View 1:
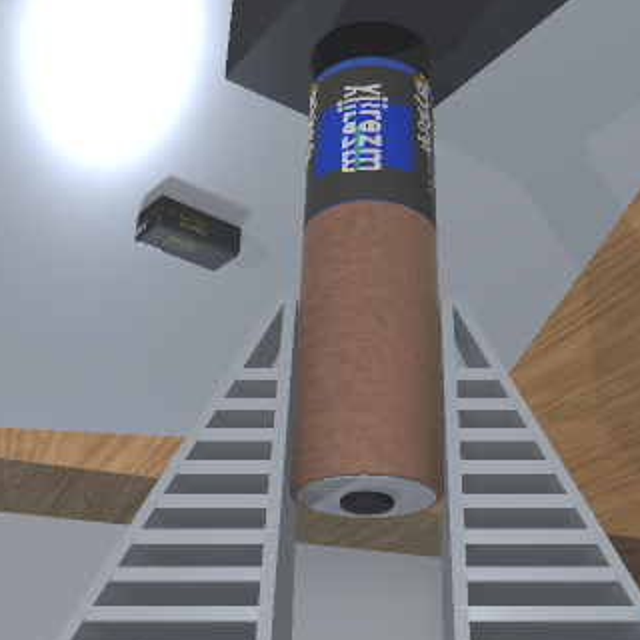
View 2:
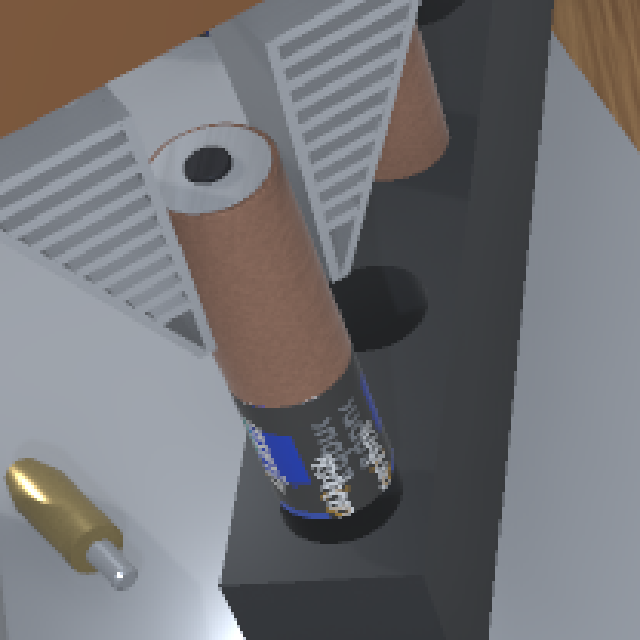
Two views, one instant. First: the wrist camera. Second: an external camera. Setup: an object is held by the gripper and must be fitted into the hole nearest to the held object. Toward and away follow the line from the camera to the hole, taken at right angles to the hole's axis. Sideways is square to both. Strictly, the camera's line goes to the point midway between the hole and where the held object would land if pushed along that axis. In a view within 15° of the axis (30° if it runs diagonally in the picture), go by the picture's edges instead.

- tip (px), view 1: (371, 98)
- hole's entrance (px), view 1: (371, 65)
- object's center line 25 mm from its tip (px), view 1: (370, 220)
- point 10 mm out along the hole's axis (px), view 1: (371, 111)
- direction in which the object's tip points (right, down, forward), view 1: [0.00, -0.88, 0.48]
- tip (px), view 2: (334, 473)
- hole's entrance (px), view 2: (341, 494)
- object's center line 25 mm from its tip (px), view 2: (293, 374)
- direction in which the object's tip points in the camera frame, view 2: [0.08, 0.60, 0.79]
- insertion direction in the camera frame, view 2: [0.07, 0.59, 0.80]
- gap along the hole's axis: 6.6 mm
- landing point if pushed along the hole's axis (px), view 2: (344, 497)
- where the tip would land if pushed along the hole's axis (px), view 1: (371, 69)
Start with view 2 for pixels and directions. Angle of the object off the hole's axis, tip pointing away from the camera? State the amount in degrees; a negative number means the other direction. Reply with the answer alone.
-1
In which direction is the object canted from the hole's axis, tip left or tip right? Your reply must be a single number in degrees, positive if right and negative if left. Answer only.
0
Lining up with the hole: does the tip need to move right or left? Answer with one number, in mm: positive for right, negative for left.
-0.2
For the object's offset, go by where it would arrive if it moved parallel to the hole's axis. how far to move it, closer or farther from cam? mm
farther, 0.8 mm
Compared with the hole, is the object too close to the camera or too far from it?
Too close
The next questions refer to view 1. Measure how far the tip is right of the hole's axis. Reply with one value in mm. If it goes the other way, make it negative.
0.0
